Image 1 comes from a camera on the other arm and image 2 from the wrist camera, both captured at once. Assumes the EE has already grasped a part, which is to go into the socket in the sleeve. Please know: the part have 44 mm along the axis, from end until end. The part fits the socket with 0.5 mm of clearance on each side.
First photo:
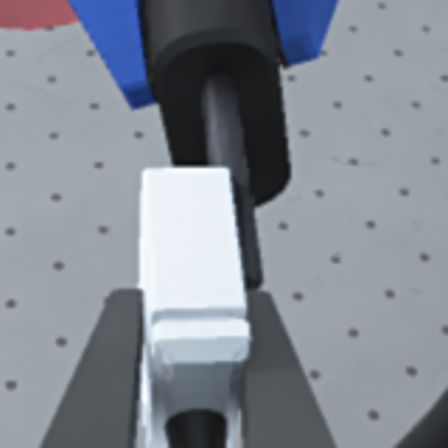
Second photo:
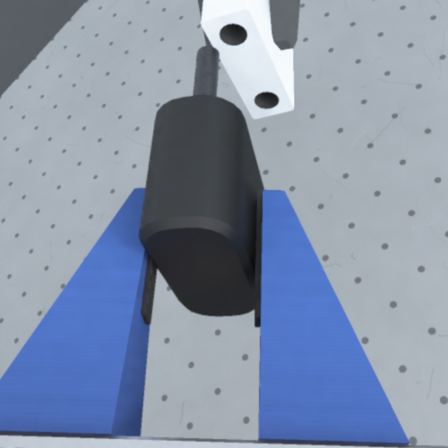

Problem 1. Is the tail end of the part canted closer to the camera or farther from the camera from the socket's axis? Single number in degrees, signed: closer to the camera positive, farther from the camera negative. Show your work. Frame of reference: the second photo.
If it were straight, the part would be seen about 46° from end-on
It's seen about 46° from end-on
Its tail end leans 46 - 46 = 0°
Final answer: 0
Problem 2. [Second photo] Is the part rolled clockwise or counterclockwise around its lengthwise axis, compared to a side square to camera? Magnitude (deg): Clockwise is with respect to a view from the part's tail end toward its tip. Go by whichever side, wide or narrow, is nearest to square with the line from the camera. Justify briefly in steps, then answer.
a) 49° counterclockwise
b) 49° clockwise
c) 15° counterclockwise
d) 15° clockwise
Across its tip, its midline runs from [209, 88] to [229, 86]
Square to the camera, that would run from [209, 86] to [229, 88]
So it's rolled about 15° counterclockwise
Final answer: c
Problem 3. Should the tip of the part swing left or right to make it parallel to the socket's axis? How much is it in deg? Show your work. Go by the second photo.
Tip at [219, 87]
30 mm back along its center line: [210, 209]
If it were straight, that would be at [211, 210]
The difference has a component of 0.4 px left
At about 5.56 px/mm, that's 0.4 / 5.56 = 0.1 mm
Its tail end leans asin(0.1 / 30) = 0° that way
Final answer: 0°
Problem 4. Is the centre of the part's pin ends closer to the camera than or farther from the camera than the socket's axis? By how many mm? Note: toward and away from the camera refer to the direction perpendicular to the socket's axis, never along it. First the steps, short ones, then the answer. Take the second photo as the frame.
The second photo: tip at [219, 87], socket at [251, 69]
The first photo: tip at [239, 240], socket at [180, 247]
Let g be the gap along the axis, d the offset away from the second photo's camera, and s the offset to the right in the second photo
s ≈ -6.3 mm
In the second photo it looks 3.7 mm out along the axis: 0.7 g + 0.71 d + 0.03 s = 3.7
In the first photo it looks 0.1 mm out along the axis: 0.79 g - 0.58 d - 0.19 s = 0.1
Solving: g = 1.5 mm, d = 4.0 mm
Final answer: 4.0 mm farther
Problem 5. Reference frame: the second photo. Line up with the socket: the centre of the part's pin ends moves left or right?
Right
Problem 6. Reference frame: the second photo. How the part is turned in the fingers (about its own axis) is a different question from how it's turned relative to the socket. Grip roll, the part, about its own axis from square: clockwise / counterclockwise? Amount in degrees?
10° counterclockwise
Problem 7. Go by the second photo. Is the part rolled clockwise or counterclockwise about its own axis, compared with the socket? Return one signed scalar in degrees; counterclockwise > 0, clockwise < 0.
-11
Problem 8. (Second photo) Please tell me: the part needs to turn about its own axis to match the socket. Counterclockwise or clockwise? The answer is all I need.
Counterclockwise
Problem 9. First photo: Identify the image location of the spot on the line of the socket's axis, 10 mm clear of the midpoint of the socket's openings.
[174, 183]
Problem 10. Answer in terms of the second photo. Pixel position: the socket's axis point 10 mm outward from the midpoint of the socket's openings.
[249, 107]
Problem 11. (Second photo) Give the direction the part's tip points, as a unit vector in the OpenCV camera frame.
[0.03, -0.85, 0.52]
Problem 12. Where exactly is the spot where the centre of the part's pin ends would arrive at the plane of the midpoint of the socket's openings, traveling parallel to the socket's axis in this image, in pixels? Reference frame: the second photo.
[219, 82]
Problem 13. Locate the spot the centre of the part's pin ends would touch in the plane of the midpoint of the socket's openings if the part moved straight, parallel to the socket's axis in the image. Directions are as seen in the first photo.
[240, 250]
